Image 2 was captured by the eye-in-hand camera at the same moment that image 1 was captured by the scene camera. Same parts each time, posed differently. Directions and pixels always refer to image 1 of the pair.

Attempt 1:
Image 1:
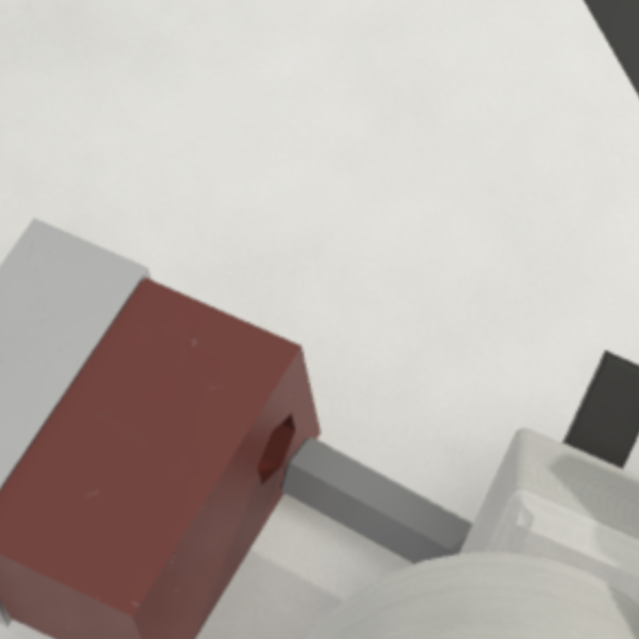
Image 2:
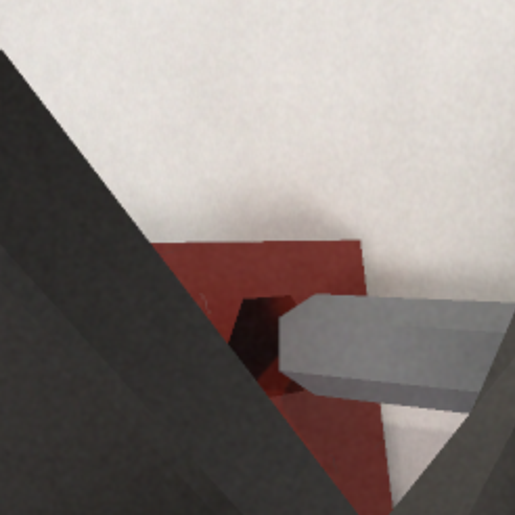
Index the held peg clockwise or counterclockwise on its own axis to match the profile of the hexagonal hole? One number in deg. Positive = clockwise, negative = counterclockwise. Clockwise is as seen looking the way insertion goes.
23.5
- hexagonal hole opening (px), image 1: (276,449)
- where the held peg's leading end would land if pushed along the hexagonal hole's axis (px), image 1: (278,455)

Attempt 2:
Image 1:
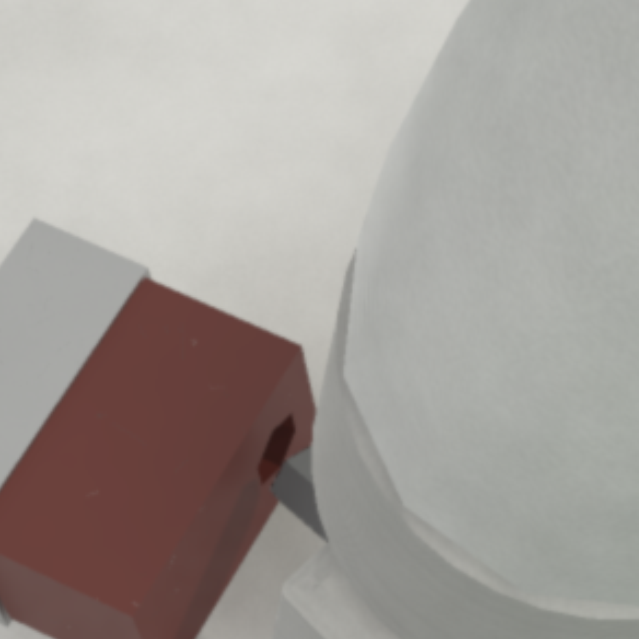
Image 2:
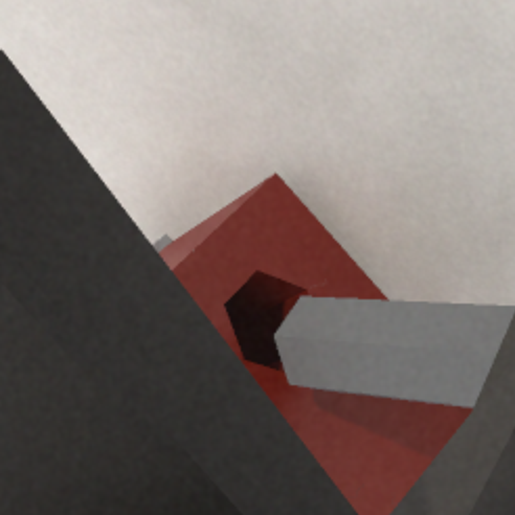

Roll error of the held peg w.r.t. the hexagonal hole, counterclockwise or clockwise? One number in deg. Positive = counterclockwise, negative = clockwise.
9.7
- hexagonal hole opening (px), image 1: (276,449)
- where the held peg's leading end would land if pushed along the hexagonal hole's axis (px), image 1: (265,459)

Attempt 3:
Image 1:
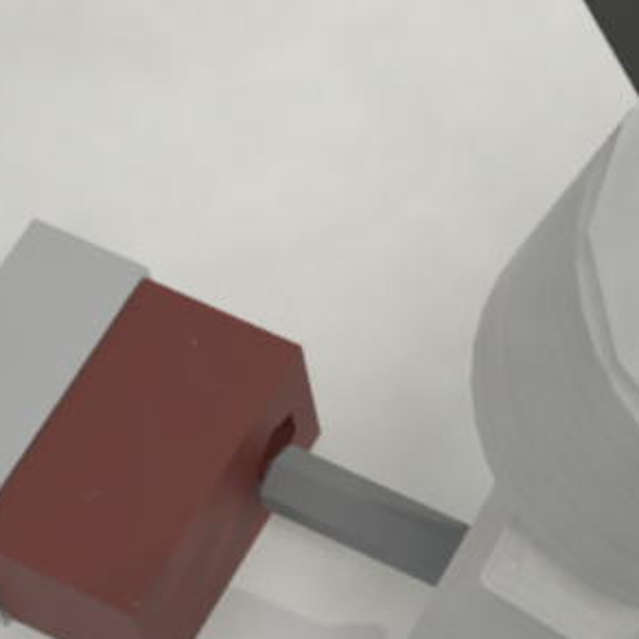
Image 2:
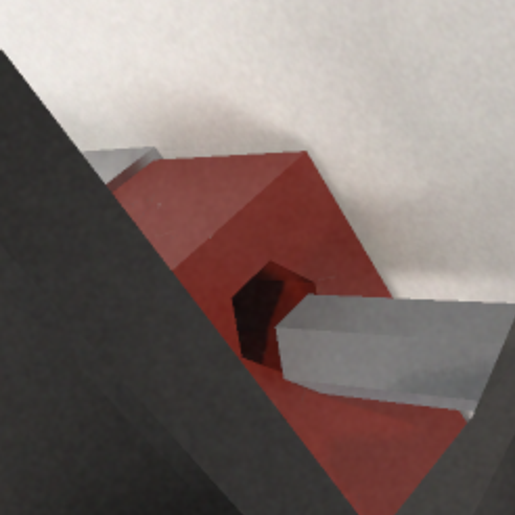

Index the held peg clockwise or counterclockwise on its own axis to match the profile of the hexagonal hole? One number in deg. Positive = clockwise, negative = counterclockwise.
-0.4
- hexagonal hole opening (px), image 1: (276,449)
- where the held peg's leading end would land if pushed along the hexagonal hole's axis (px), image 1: (264,470)

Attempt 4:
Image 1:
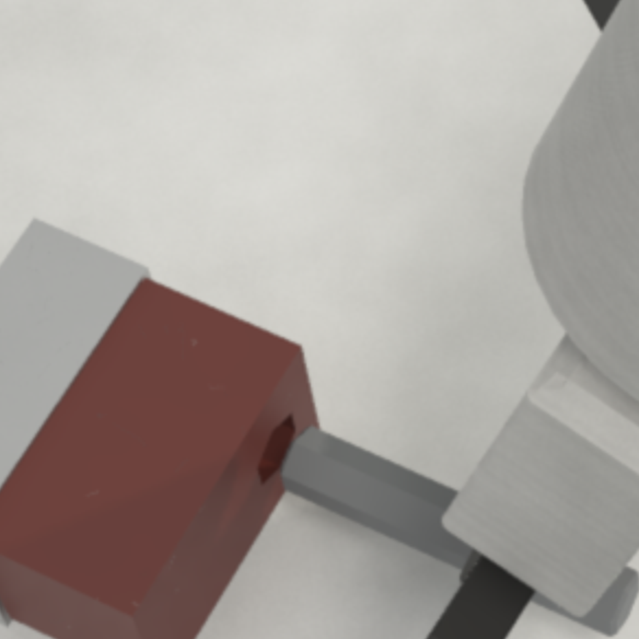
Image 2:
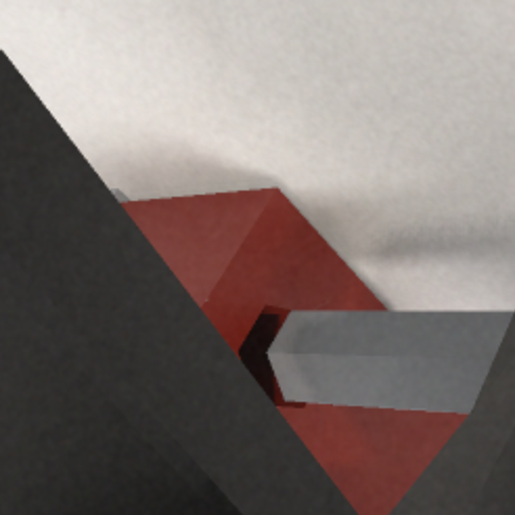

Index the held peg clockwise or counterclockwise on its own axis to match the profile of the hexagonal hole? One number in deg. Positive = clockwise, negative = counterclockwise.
0.0
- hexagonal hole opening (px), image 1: (276,449)
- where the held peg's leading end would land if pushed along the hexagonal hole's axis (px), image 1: (277,448)

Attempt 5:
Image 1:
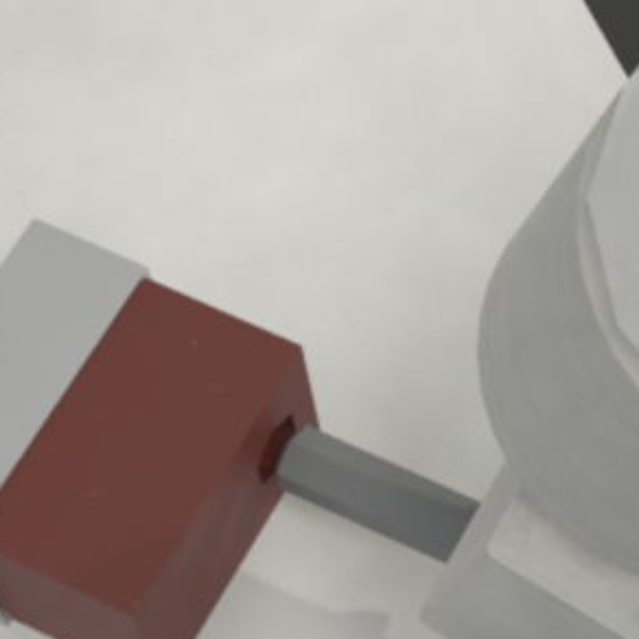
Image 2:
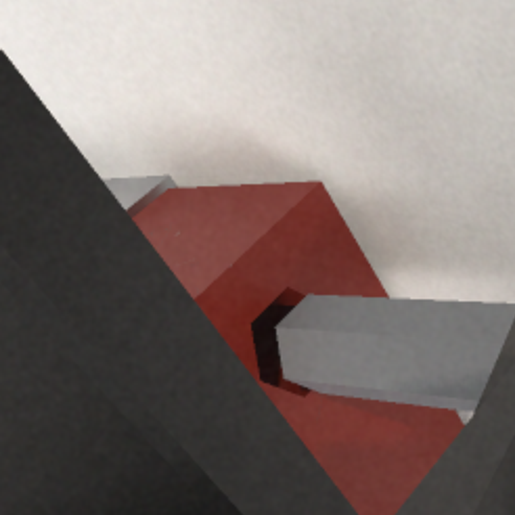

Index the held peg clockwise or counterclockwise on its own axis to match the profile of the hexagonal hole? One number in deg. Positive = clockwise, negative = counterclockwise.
0.0
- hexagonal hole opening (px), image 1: (276,449)
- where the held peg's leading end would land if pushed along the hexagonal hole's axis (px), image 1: (276,449)
